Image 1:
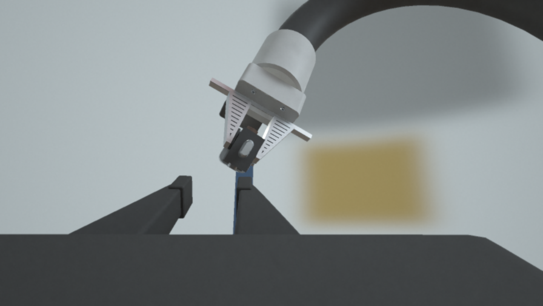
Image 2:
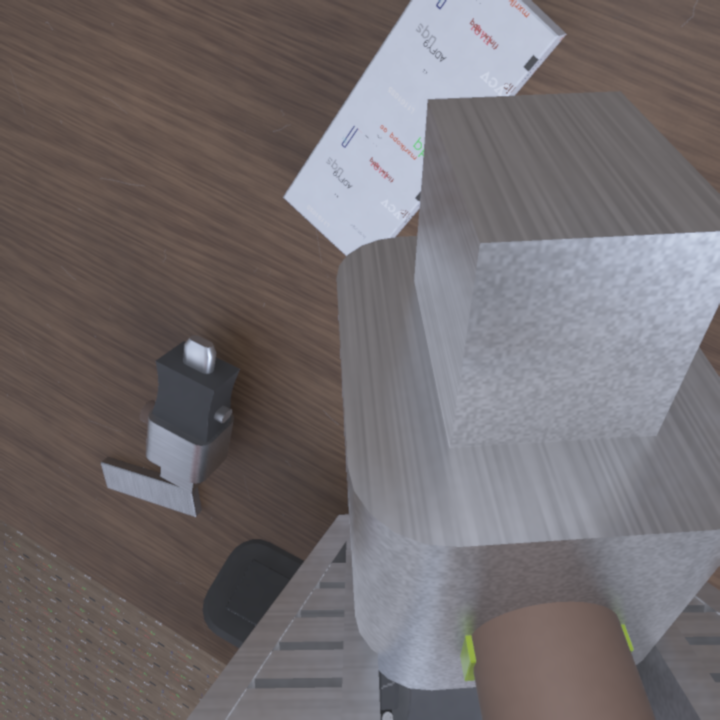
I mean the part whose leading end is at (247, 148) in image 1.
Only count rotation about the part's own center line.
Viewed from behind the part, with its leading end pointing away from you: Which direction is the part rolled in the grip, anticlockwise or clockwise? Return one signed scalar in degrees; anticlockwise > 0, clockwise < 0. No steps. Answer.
3
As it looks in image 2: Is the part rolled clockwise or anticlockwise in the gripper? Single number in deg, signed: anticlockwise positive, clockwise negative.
3
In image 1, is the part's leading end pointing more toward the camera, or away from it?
Toward
